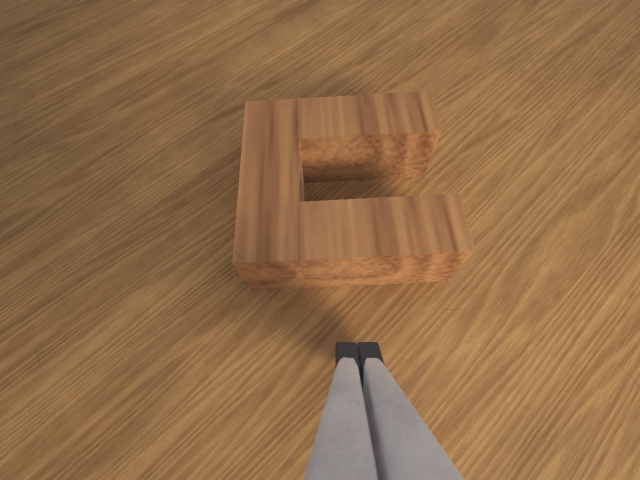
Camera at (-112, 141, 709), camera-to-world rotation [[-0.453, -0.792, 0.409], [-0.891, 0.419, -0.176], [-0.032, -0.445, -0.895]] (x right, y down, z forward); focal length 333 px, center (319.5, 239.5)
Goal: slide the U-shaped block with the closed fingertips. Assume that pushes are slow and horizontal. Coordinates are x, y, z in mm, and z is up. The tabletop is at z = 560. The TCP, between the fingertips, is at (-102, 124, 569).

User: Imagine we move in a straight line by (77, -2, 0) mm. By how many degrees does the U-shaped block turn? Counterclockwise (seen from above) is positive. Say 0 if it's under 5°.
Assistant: -24
